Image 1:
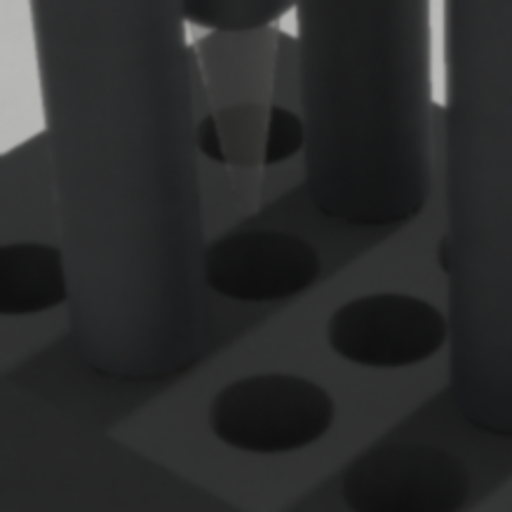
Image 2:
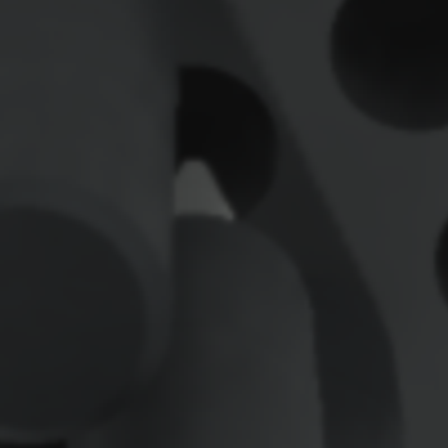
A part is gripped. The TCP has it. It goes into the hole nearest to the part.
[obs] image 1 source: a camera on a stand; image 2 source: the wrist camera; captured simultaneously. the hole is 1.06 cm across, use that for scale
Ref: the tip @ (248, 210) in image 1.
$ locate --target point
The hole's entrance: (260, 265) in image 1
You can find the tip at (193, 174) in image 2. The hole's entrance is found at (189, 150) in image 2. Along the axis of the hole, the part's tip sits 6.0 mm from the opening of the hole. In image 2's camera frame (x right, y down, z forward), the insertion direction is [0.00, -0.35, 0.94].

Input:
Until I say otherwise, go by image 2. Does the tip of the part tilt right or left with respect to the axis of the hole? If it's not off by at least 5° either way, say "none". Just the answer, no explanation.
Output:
none
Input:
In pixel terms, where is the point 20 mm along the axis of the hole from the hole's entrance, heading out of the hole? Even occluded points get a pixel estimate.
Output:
(188, 274)
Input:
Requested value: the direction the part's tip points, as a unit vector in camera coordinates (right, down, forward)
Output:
[0.00, -0.35, 0.94]
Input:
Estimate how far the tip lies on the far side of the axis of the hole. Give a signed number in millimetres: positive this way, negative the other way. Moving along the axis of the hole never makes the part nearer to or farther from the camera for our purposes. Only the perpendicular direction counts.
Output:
-0.7
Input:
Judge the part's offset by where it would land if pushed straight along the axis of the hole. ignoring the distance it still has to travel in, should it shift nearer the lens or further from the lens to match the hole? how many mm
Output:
further from the lens, 0.7 mm
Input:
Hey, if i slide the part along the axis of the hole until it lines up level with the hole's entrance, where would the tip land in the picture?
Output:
(193, 139)
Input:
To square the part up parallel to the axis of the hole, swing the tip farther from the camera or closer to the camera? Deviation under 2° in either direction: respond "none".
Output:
none
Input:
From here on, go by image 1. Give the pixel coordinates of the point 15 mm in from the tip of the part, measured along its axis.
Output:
(237, 65)
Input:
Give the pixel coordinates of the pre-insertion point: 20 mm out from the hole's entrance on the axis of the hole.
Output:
(247, 75)
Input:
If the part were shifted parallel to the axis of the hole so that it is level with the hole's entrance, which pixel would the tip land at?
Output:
(252, 265)
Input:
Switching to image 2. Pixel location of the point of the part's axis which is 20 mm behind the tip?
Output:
(194, 304)
